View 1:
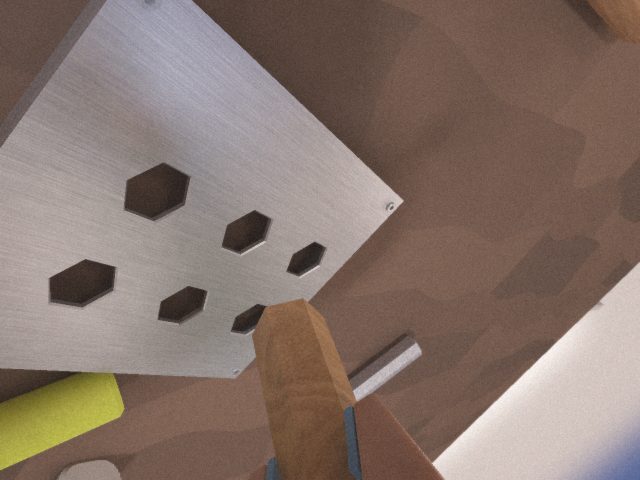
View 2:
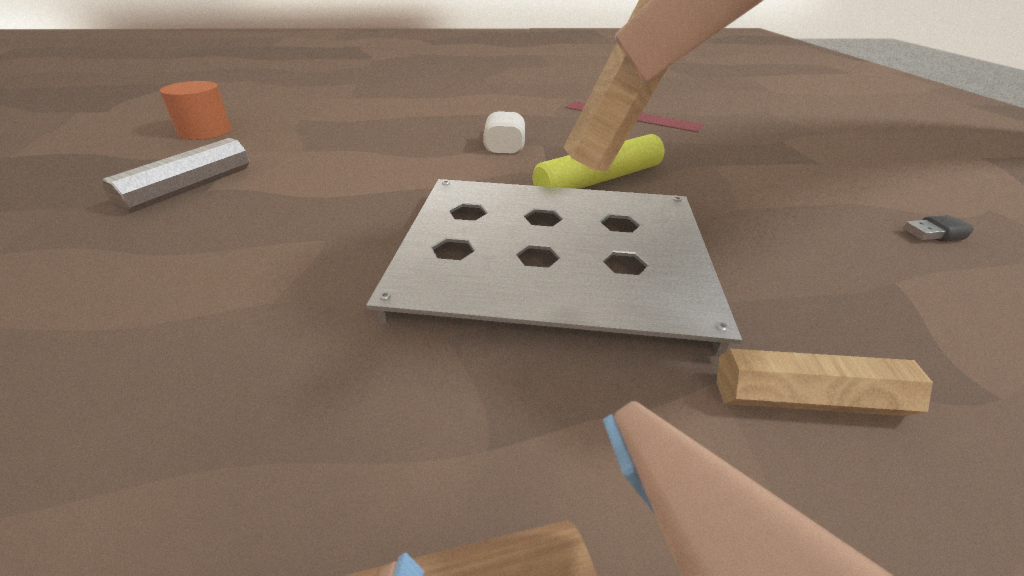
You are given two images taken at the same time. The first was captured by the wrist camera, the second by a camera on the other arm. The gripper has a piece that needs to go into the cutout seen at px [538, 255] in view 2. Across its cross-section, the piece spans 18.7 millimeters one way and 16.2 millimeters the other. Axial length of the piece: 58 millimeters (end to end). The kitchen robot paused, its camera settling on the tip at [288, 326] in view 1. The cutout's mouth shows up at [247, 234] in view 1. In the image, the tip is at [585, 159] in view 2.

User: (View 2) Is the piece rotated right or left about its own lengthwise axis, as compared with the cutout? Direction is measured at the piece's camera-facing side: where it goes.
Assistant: Left
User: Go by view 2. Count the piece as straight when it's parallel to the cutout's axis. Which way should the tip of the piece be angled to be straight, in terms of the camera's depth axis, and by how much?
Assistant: Away from the camera, 4.8°
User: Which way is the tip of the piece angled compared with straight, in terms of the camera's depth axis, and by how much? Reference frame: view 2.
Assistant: Toward the camera, 4.8°
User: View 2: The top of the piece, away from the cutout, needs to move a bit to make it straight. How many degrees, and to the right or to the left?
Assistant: 22.3° to the left
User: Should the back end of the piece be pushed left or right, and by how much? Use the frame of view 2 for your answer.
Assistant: Left, 22.3°
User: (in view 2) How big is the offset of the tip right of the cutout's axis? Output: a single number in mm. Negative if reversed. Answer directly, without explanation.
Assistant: 15.3
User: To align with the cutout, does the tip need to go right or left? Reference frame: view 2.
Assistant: Left
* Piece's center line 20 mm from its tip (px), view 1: [306, 389]
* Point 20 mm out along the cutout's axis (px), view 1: [277, 274]
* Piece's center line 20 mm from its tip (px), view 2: [613, 108]
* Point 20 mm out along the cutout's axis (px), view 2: [540, 213]
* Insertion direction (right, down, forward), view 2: [-0.02, 0.80, 0.60]
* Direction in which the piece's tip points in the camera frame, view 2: [-0.41, 0.75, 0.53]
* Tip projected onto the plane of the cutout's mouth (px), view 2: [573, 258]
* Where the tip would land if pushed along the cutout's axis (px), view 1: [215, 219]
